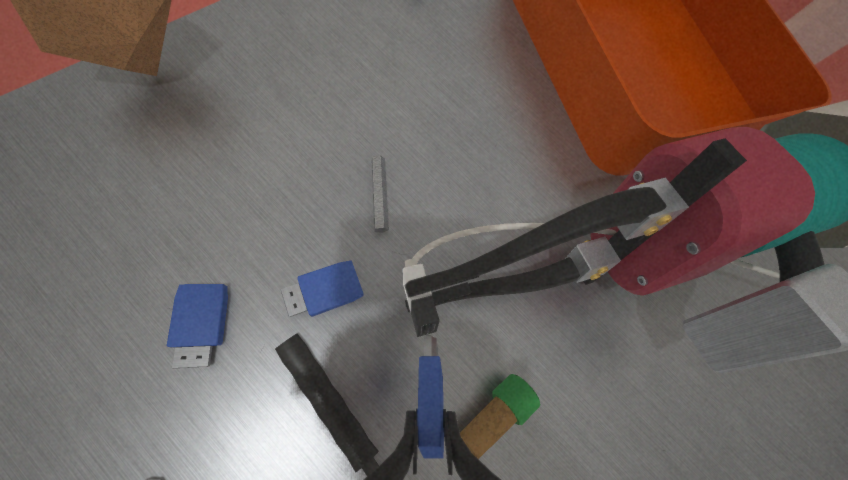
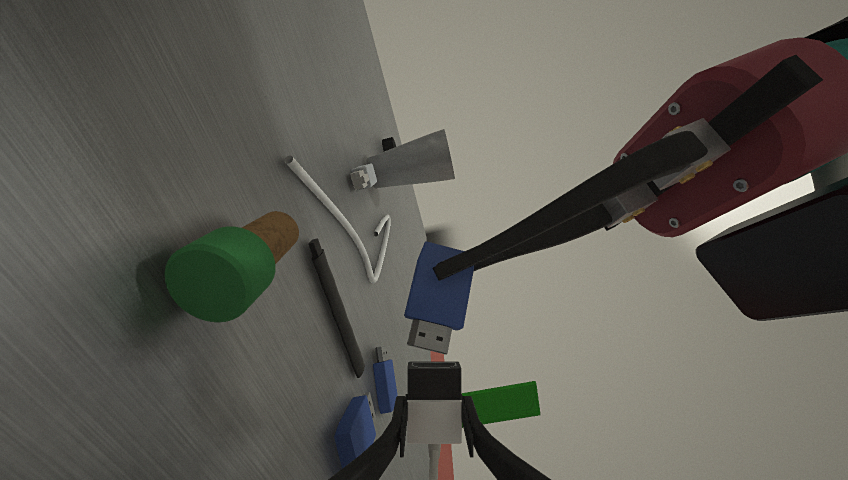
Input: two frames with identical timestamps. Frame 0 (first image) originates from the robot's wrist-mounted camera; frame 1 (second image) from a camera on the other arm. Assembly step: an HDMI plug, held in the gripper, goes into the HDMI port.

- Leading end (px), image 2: (427, 349)
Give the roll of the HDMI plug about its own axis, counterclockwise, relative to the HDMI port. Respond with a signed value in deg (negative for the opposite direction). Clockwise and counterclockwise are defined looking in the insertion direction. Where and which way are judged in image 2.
5.9
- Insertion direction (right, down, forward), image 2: [0.00, 1.00, -0.07]
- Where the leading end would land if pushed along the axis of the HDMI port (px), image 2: (427, 365)
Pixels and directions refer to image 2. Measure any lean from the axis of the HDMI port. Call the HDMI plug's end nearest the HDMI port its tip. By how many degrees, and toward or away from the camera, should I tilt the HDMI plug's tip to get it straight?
17.2 degrees, away from the camera.
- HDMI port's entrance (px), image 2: (433, 365)
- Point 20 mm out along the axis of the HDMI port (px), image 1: (443, 382)
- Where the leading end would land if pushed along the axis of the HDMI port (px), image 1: (427, 330)
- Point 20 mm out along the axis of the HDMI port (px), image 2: (433, 305)
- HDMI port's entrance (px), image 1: (427, 329)
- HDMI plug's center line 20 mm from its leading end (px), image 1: (431, 397)
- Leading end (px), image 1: (431, 343)
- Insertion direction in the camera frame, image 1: [-0.27, -0.85, 0.45]
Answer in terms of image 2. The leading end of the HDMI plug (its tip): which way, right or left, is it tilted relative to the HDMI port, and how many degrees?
Left, 12.5°
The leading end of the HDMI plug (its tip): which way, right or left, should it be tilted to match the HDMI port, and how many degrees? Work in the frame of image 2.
Right, 12.5°
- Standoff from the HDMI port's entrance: 5 mm
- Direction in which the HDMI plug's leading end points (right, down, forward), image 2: [-0.22, 0.91, -0.35]
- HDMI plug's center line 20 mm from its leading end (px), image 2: (439, 292)
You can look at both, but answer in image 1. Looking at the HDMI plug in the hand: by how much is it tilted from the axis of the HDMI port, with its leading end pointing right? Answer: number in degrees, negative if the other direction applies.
14.9
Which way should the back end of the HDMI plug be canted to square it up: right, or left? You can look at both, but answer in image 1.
It should be canted right.
